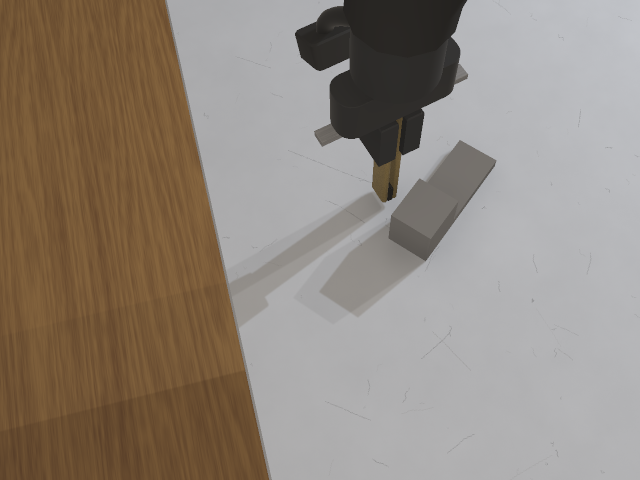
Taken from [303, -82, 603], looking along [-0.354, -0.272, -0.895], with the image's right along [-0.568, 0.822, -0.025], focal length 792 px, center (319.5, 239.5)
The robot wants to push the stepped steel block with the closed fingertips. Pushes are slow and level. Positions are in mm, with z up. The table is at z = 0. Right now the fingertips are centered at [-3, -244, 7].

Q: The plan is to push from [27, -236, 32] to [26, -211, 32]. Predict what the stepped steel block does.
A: It slides, and turns counterclockwise by about 15° (seen from above).
